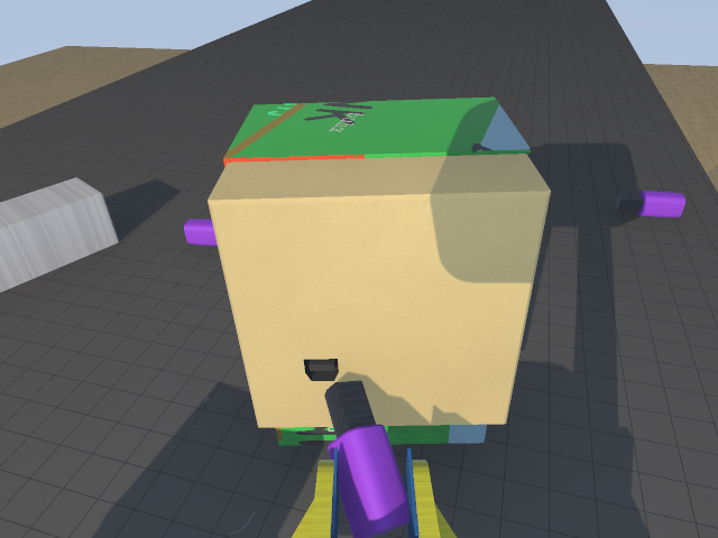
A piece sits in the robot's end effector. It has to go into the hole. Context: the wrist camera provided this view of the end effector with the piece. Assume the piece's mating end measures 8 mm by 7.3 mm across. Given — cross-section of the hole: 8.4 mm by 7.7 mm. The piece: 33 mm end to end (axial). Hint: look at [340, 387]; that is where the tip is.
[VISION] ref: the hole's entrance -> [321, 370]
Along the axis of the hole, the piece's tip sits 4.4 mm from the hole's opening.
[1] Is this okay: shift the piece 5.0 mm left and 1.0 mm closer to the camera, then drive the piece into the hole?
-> No. Tilt the piece's back end 20° left and 23° closer to the camera, pivoting on its tip. Turn it 32° counterclockwise, as seen from its back end. Then make that move, and slide it straight in.
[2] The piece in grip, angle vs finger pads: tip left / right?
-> Left
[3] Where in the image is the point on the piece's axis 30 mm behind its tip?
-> [379, 516]
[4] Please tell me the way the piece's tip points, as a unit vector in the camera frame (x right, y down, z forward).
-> [-0.30, -0.82, 0.49]
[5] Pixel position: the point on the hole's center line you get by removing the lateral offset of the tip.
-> [320, 383]
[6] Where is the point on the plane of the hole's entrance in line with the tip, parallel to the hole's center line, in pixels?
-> [341, 374]
